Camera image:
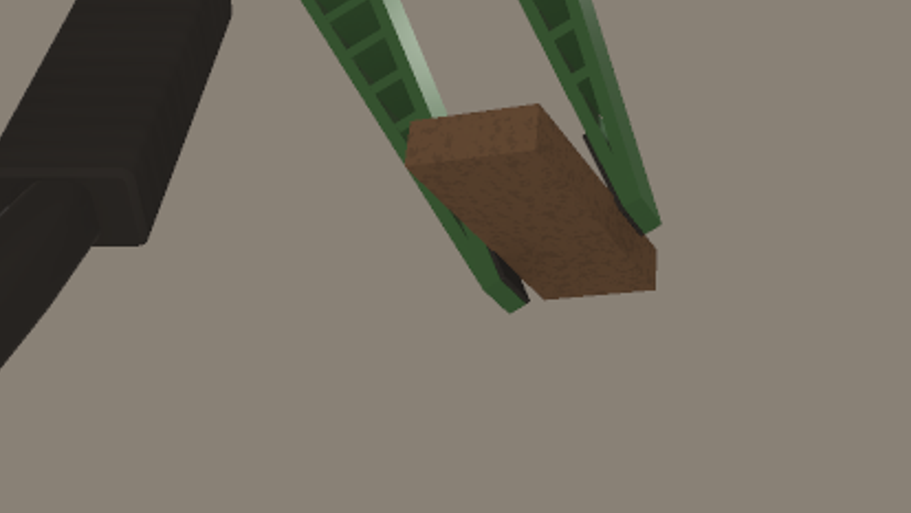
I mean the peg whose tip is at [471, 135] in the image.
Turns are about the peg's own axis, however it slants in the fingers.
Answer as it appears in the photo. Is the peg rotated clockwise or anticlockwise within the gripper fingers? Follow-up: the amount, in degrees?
27° clockwise
